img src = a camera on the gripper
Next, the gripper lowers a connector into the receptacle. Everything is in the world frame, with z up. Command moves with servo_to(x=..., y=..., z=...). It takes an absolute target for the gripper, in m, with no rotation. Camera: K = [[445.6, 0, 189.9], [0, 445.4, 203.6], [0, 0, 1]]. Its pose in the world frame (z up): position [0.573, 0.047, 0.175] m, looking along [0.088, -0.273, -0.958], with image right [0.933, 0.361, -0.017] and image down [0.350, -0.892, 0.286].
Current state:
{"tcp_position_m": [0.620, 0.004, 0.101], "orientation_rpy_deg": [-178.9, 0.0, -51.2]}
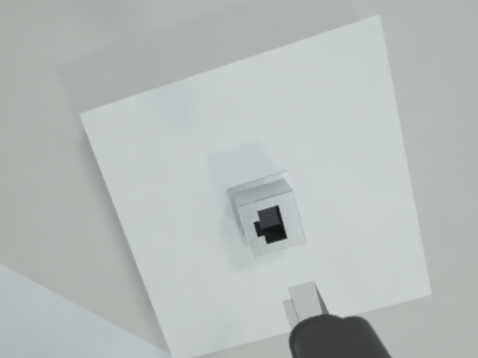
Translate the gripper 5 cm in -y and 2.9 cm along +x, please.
servo_to(x=0.649, y=-0.046, z=0.101)
